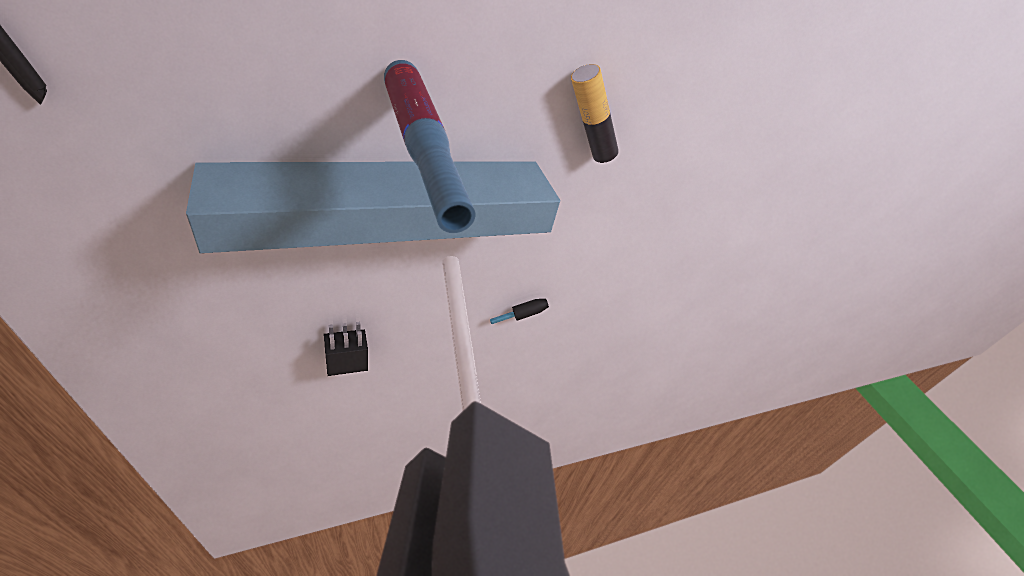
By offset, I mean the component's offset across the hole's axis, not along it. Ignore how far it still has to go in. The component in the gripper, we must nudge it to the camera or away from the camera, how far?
To the camera, 5.1 mm.
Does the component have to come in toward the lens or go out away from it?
in
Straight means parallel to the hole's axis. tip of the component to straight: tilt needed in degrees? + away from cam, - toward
+8°
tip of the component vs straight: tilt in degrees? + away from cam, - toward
-8°
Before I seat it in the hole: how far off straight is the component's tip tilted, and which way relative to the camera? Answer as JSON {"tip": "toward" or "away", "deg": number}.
{"tip": "toward", "deg": 8}
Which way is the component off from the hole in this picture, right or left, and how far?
Left, 6.2 mm
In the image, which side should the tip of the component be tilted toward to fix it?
Left
